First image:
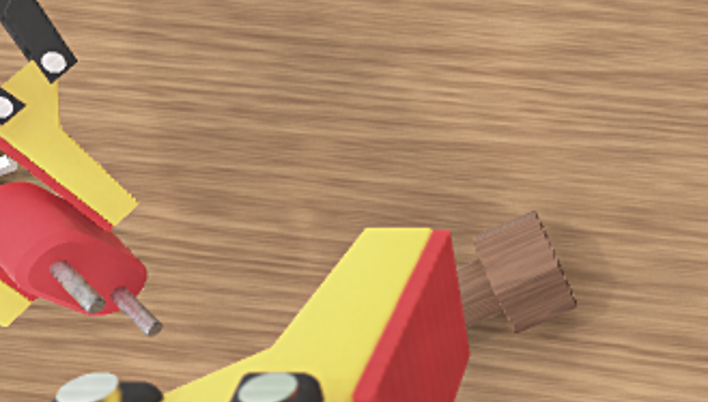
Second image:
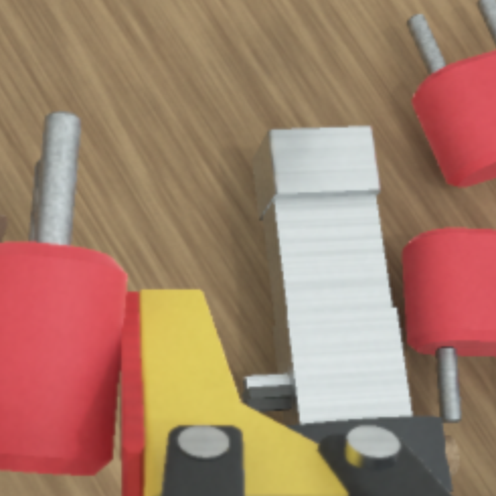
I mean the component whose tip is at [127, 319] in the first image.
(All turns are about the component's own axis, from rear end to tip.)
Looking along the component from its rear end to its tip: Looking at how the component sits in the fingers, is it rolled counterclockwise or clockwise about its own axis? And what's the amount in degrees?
8.3° clockwise
